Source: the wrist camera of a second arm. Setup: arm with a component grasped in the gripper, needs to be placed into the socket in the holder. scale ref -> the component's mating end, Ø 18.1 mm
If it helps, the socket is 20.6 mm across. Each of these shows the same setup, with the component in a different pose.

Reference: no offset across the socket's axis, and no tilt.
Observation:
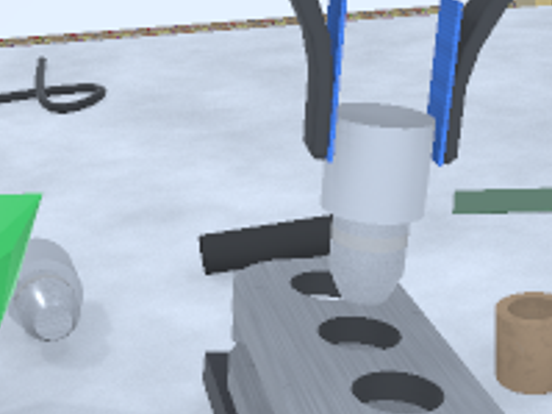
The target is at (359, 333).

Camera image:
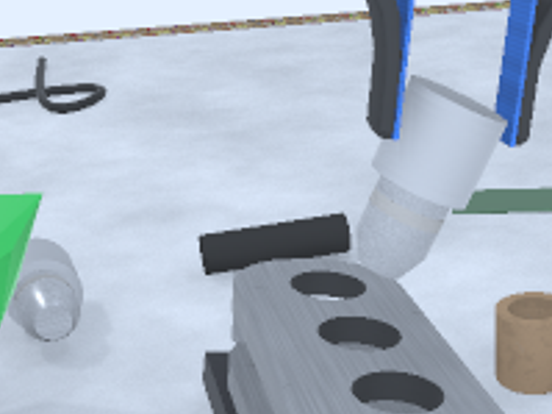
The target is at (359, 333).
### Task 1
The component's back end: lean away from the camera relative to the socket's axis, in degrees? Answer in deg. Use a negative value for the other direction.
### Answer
4

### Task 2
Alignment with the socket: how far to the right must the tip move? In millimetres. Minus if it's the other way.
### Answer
-3.0

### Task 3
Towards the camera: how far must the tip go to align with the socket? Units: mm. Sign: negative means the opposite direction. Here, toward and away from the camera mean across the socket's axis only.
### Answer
1.0
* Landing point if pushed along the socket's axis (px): (372, 332)
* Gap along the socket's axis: 17.0 mm

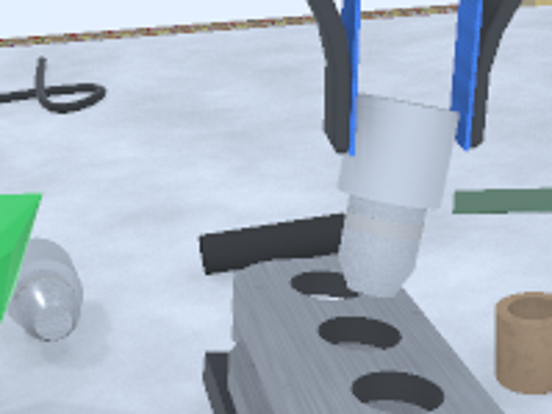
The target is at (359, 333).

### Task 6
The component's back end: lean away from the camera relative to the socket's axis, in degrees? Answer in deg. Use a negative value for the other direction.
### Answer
10

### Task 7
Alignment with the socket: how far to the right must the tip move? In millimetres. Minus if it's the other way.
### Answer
-1.7

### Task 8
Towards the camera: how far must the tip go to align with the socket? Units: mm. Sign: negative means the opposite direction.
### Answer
-6.6
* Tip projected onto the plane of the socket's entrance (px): (365, 344)
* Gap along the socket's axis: 13.8 mm

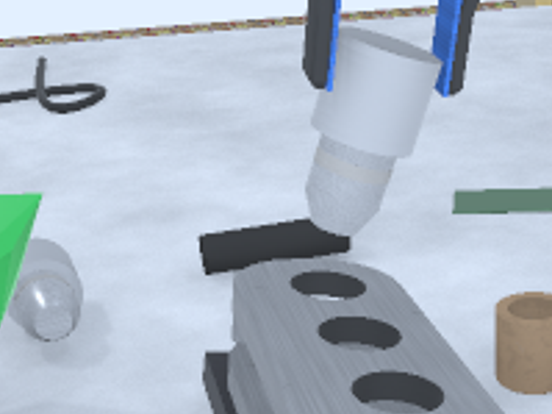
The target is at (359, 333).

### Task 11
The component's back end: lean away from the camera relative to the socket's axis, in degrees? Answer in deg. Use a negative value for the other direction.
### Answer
1

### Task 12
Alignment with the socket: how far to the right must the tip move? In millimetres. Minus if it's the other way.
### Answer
8.6

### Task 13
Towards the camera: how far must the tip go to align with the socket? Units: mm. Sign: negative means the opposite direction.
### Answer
1.1
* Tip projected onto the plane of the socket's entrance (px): (324, 327)
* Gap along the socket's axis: 26.2 mm

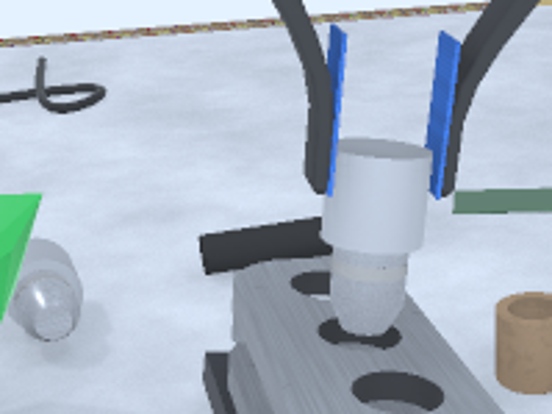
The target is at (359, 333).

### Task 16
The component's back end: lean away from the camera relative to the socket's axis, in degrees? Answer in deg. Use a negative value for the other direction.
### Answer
4

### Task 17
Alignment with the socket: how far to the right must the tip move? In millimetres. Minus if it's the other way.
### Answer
-0.9

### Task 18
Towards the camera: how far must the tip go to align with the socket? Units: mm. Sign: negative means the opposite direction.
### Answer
0.3
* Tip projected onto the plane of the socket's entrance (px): (363, 332)
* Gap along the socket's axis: 1.5 mm

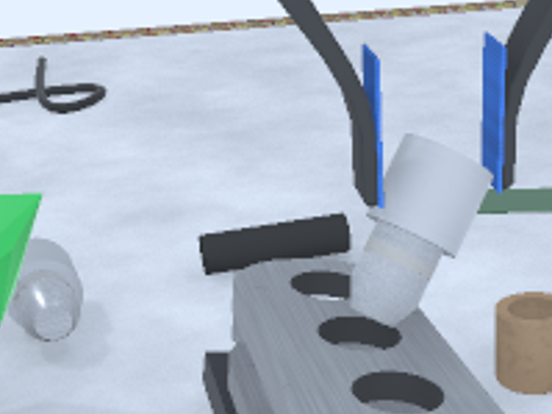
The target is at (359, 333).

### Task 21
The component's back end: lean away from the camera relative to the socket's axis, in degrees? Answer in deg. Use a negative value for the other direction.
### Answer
22

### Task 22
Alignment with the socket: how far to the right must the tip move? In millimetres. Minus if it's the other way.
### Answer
-2.5

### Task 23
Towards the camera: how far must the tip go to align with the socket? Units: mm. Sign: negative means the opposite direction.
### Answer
3.4
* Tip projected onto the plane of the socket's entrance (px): (370, 328)
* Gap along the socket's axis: 2.9 mm

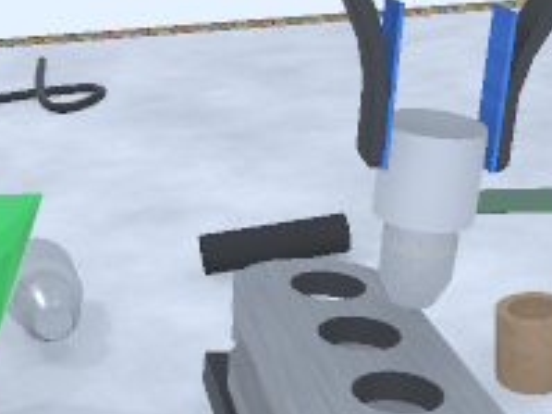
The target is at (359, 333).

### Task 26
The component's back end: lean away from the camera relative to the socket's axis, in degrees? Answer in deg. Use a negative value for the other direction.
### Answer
-3

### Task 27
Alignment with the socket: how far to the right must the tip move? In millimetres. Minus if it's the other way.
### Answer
-11.7

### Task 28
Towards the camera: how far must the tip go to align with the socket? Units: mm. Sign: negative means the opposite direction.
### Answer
3.6
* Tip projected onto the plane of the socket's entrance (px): (407, 332)
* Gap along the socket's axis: 8.9 mm
